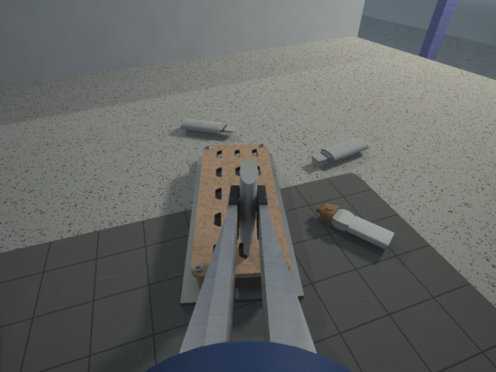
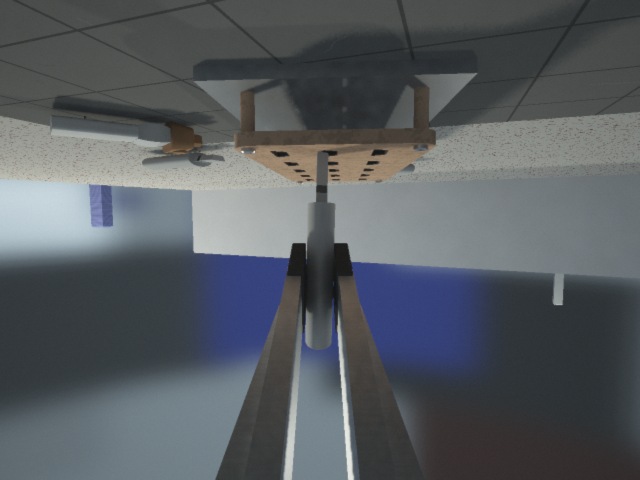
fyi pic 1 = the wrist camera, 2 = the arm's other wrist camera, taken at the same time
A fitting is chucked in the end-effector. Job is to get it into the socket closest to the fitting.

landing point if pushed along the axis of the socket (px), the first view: x=246, y=248
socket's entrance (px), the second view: x=329, y=153
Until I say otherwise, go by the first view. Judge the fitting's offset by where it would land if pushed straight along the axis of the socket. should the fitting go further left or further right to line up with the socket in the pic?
further left
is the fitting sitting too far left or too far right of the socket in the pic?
too far right
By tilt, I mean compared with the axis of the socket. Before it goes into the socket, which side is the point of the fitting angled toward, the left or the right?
It's angled toward the left.
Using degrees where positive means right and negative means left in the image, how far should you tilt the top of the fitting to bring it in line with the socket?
-1.6°
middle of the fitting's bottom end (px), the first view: x=246, y=247
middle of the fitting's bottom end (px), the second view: x=322, y=155
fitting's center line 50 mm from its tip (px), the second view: x=319, y=283
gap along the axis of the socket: 0 mm
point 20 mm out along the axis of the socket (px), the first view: x=242, y=231
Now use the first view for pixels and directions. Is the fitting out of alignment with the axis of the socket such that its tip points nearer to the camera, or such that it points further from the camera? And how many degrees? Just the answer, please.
further, 2.1°
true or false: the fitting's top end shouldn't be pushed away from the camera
false
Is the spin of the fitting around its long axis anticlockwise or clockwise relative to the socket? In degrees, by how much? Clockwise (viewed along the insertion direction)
clockwise, 3.5°
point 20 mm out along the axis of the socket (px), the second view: x=330, y=205
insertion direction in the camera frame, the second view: [-0.01, -1.00, -0.08]
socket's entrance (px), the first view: x=242, y=249
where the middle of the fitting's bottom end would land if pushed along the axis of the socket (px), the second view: x=322, y=154
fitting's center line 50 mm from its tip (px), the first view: x=248, y=199
